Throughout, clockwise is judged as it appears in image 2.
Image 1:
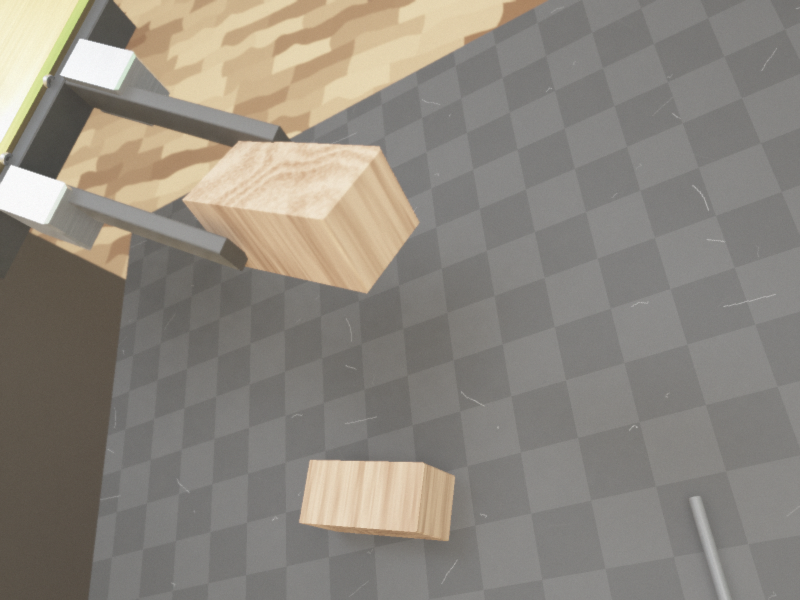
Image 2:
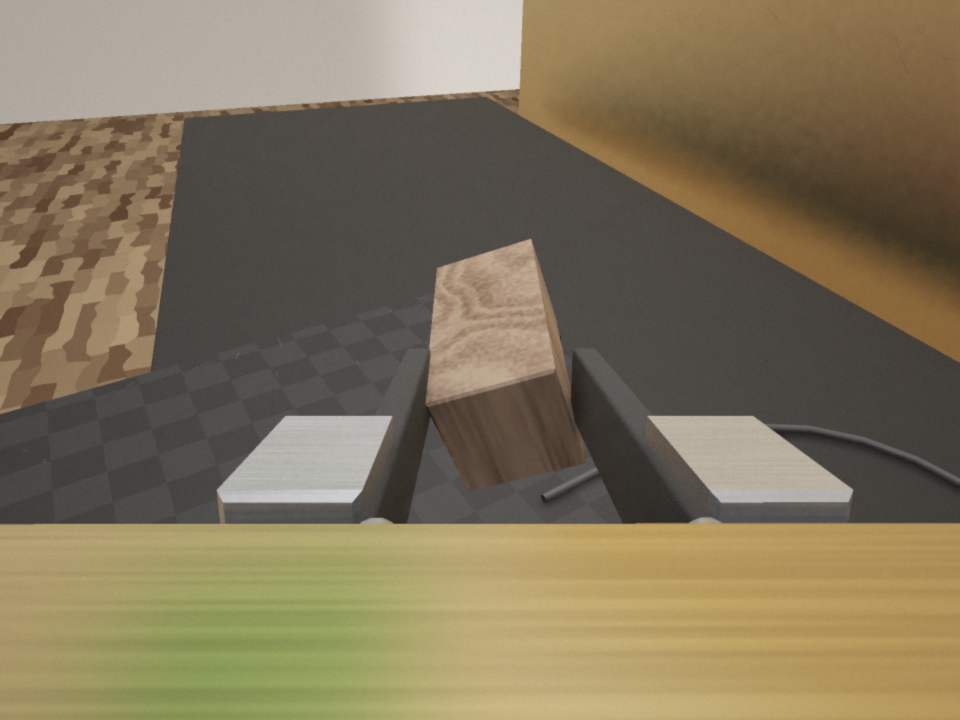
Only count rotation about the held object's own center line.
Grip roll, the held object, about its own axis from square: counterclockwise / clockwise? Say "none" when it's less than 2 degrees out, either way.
Counterclockwise
